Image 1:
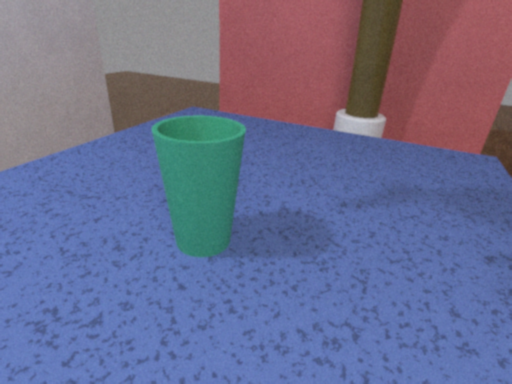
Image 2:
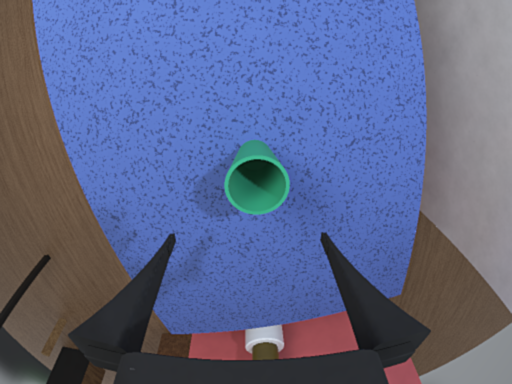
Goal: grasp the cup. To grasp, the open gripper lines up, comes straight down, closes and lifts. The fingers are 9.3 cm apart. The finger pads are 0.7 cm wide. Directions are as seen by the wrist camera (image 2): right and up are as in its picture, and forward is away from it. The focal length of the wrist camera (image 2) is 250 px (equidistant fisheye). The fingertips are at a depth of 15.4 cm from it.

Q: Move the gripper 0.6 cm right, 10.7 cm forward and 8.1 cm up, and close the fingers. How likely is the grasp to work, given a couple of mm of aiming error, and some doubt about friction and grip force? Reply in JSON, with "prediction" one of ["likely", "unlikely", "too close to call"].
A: {"prediction": "unlikely"}
